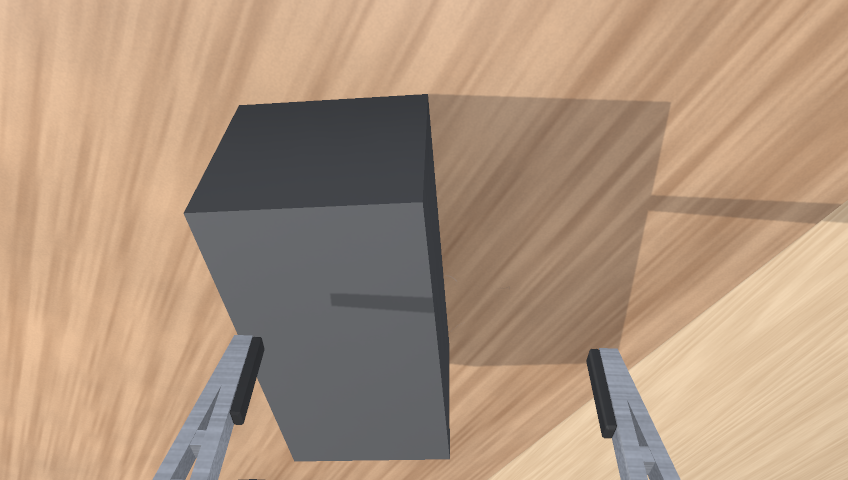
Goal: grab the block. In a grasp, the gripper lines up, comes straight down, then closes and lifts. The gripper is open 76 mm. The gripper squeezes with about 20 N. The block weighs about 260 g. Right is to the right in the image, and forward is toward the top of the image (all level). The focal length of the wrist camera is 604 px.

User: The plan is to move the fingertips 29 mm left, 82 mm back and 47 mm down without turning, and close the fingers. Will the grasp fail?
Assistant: Yes

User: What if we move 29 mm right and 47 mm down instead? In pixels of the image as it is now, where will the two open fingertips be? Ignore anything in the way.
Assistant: [399, 217] and [660, 226]

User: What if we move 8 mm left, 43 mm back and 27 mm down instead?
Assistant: [282, 357] and [522, 366]
